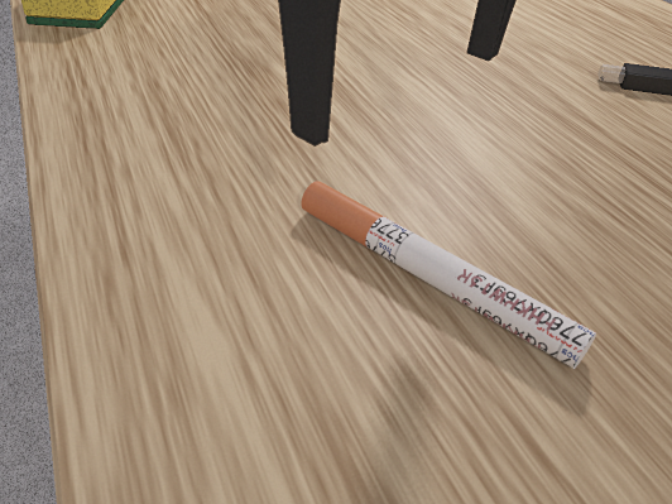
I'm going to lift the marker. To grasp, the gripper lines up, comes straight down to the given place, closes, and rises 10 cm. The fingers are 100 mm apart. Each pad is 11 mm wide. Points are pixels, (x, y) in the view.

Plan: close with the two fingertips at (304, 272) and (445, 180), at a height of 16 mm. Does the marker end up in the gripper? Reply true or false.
false
